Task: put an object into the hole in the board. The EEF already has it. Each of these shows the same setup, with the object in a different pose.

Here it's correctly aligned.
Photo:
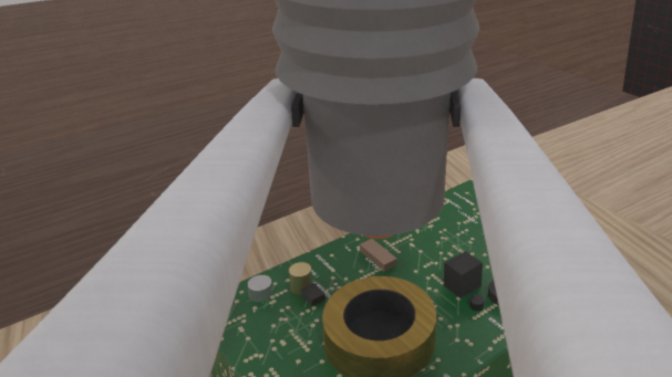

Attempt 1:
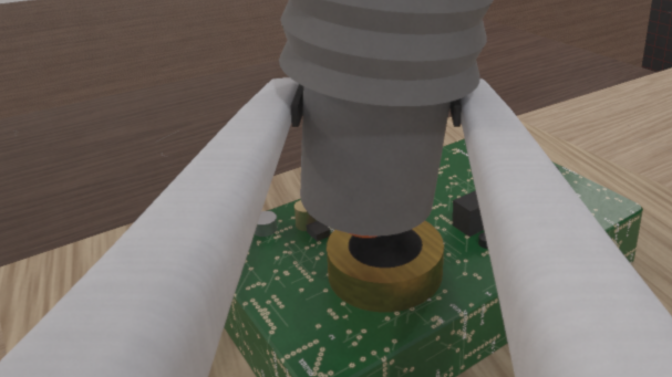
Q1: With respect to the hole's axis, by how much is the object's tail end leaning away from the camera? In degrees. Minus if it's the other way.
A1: -0.4
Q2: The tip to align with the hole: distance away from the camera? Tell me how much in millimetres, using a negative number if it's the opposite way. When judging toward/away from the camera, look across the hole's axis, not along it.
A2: 2.4
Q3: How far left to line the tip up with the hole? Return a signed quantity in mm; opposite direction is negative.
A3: -4.3
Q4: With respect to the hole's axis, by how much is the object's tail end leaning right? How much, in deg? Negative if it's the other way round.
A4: 6.0
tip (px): (364, 221)
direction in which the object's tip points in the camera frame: [-0.11, 0.92, 0.37]
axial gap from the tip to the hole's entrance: 7.3 mm

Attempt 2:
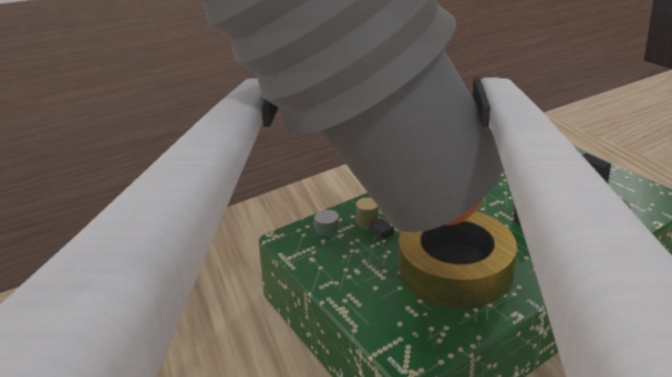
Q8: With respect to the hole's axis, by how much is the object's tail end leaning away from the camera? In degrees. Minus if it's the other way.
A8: -4.4
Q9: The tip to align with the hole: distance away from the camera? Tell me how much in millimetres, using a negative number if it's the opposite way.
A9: 2.7
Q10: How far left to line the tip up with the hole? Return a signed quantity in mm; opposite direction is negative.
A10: 0.2
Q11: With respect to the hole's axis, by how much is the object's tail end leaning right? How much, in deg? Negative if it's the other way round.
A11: -31.2
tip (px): (460, 205)
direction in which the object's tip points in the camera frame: [0.52, 0.79, 0.31]
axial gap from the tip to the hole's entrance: 10.5 mm

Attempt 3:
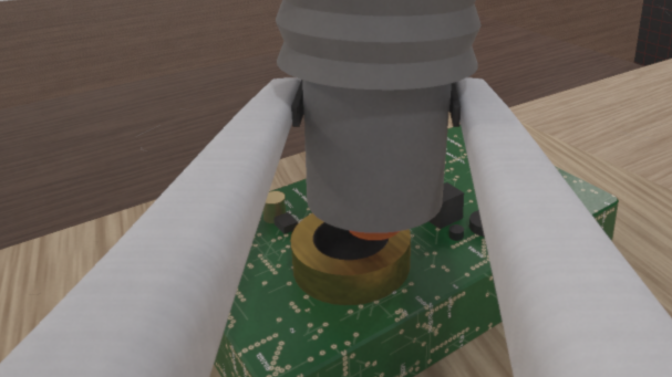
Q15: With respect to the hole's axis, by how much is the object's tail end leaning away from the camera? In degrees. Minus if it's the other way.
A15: 4.9
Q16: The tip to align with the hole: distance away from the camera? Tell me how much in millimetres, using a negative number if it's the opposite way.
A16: 3.4
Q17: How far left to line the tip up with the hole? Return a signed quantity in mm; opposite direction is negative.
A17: 4.8
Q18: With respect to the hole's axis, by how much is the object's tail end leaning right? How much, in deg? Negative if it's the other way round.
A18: 1.9
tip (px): (374, 225)
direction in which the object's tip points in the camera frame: [-0.03, 0.96, 0.29]
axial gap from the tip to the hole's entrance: 4.6 mm

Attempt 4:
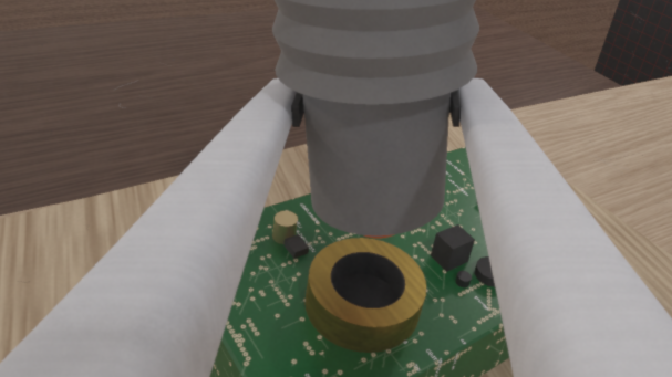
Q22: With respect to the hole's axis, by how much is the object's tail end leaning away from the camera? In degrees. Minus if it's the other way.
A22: 4.2
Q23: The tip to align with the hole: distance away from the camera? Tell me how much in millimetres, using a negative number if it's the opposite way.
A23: -3.0
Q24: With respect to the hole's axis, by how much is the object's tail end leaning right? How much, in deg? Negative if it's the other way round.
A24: -10.8
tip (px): (378, 222)
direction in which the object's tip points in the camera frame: [0.00, 0.93, 0.37]
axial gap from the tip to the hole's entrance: 12.7 mm

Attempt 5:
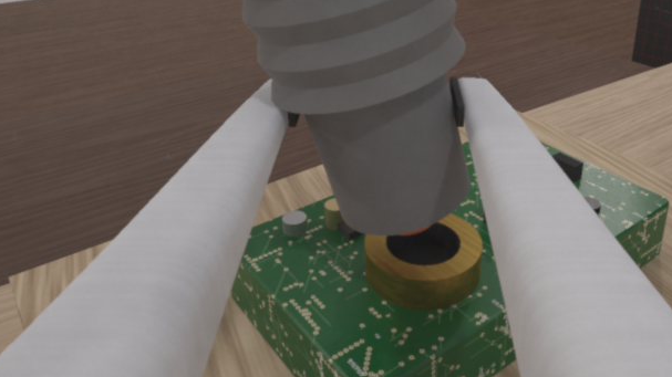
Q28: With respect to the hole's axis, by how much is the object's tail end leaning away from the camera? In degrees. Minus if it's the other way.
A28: -1.3
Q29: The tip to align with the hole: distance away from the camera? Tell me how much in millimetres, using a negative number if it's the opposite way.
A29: 1.8
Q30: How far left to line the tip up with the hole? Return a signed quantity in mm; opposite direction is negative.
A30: -2.4
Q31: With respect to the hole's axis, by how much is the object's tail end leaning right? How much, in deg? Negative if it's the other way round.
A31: -14.4
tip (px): (412, 218)
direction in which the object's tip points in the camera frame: [0.25, 0.90, 0.37]
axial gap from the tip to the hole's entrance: 6.9 mm

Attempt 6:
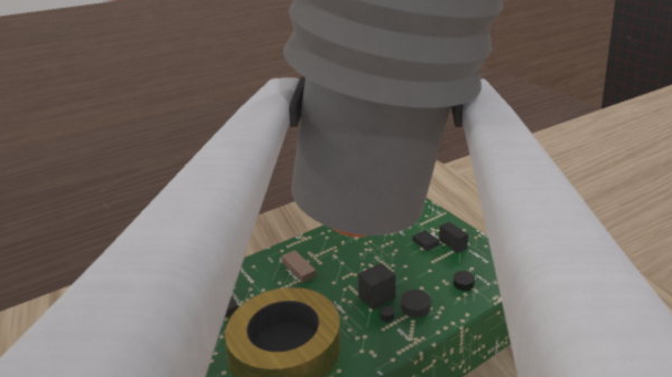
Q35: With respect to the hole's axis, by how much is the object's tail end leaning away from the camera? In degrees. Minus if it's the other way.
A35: -2.0
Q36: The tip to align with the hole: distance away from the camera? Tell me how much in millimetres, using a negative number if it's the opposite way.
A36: 3.3
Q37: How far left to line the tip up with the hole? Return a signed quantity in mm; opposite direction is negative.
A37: 15.8
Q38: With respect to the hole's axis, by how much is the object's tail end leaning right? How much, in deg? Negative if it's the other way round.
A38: 10.8
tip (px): (352, 220)
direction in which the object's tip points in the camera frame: [-0.19, 0.92, 0.35]
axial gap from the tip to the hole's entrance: 27.5 mm
